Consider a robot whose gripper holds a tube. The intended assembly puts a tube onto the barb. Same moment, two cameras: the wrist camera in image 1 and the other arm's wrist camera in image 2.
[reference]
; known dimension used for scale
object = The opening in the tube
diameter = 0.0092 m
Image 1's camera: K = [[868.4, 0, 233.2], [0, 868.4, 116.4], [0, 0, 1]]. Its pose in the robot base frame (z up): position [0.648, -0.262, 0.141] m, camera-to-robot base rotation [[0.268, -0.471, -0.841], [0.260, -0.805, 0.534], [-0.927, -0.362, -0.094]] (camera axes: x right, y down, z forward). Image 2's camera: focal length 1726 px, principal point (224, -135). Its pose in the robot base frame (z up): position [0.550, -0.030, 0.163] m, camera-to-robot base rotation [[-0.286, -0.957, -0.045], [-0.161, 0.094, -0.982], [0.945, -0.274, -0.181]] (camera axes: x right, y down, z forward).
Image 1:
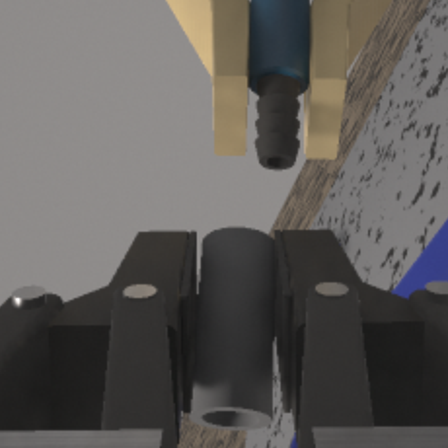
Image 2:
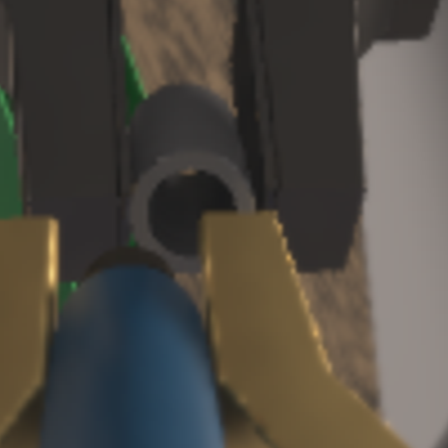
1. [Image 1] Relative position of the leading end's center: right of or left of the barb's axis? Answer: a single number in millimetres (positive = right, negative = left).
-6.5
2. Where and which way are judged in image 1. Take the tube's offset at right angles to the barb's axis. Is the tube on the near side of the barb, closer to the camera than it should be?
Yes
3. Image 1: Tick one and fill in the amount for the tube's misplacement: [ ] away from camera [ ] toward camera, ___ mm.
Toward camera, 2.3 mm
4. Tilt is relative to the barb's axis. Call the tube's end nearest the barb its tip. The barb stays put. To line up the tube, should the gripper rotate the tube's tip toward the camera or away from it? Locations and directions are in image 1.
Rotate the tip 4° toward the camera.
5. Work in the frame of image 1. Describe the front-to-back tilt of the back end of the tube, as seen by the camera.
Leaning toward the camera
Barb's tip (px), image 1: (277, 162)
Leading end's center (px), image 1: (239, 242)
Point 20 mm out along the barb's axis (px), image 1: (275, 262)
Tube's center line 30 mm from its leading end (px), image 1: (230, 416)
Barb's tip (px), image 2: (128, 282)
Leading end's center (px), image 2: (191, 213)
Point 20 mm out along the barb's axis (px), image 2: (128, 230)
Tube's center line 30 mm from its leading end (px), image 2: (183, 136)
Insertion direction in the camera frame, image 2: [0.06, 0.03, -1.00]
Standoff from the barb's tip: 17.4 mm
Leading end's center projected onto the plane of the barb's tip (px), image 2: (199, 256)
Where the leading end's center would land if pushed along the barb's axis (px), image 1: (242, 155)
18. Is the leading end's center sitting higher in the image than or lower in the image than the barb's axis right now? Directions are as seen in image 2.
Higher
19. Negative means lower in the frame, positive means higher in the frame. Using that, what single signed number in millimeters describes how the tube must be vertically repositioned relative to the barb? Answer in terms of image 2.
-2.3 mm
